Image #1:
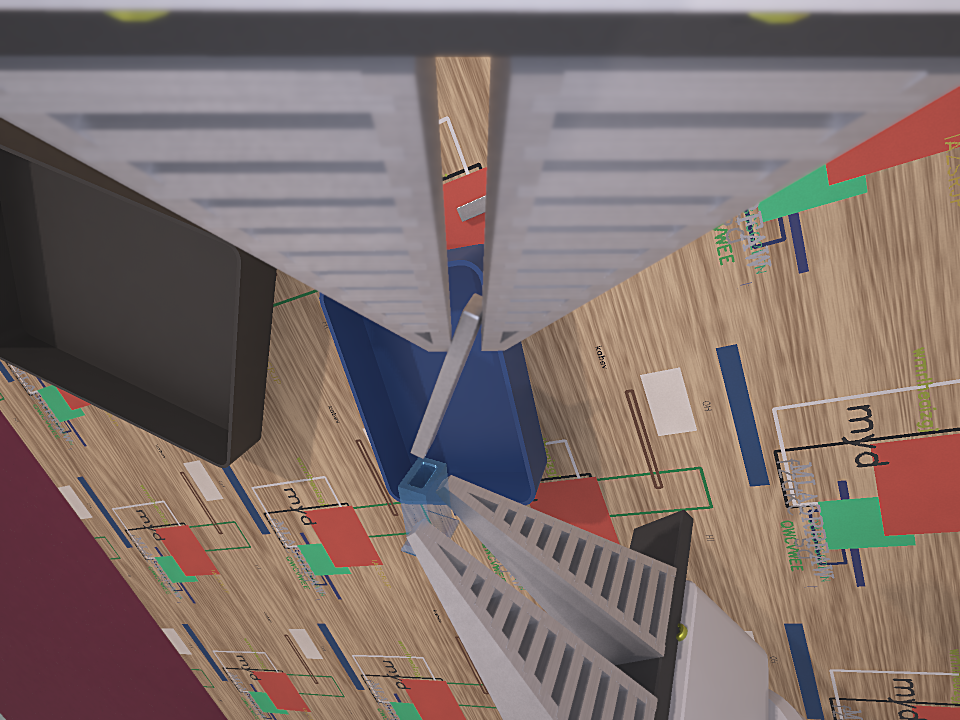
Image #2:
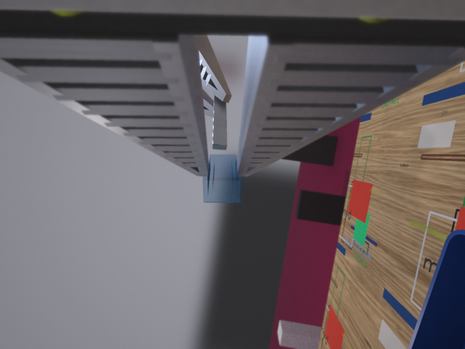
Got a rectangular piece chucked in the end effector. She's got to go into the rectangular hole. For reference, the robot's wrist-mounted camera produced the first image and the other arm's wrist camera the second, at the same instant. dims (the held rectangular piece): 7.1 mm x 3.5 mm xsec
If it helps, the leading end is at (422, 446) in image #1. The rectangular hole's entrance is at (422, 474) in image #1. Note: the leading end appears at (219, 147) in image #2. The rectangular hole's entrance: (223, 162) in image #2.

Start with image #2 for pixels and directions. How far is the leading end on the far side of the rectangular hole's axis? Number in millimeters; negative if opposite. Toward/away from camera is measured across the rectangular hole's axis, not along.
-2
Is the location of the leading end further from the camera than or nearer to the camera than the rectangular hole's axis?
Nearer
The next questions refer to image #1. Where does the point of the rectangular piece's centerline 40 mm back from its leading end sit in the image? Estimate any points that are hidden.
(470, 321)
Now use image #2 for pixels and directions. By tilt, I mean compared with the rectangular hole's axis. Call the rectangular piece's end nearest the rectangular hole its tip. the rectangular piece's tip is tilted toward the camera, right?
no
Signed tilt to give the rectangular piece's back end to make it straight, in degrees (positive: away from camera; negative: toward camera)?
+22°
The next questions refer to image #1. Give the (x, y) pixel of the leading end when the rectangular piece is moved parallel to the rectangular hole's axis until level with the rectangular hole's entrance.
(427, 481)
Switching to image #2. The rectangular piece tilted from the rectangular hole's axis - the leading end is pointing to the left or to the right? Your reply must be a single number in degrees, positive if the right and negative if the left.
1
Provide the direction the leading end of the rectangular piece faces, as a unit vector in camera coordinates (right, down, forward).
[0.03, 0.76, -0.65]
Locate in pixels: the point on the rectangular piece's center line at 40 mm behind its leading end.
(219, 100)
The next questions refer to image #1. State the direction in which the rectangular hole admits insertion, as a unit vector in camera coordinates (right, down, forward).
[0.04, 0.83, 0.56]
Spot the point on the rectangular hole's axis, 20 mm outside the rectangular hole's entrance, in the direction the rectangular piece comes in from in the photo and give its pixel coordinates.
(414, 414)
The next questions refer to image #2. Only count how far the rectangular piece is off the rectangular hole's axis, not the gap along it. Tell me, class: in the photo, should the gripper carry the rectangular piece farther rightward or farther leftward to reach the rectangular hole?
It should carry it farther rightward.
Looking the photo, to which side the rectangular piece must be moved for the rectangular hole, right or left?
Right
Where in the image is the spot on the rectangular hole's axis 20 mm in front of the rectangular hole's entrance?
(223, 146)
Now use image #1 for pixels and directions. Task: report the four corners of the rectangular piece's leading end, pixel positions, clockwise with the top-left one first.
(421, 432), (434, 439), (423, 460), (409, 453)
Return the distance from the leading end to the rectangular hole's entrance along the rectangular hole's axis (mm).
12 mm
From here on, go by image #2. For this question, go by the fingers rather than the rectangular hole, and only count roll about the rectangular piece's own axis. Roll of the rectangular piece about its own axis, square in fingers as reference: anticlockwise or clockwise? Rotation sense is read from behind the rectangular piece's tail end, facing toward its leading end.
Clockwise
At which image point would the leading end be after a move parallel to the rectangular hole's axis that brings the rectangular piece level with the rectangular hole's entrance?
(219, 157)
